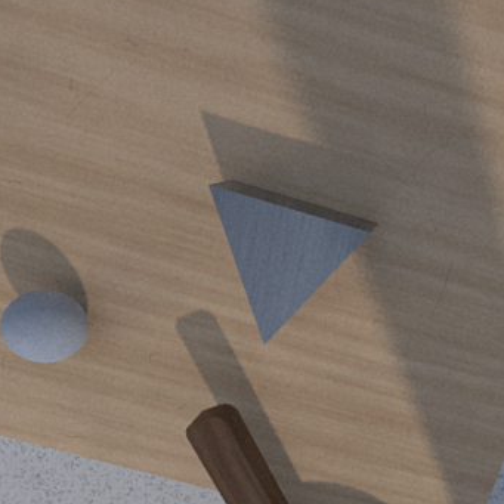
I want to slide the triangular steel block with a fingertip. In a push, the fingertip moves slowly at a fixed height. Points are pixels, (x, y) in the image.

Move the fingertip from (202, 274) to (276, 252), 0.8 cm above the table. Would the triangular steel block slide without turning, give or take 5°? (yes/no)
yes

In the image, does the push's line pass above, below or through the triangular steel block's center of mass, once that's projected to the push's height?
Through it

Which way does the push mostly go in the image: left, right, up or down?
right
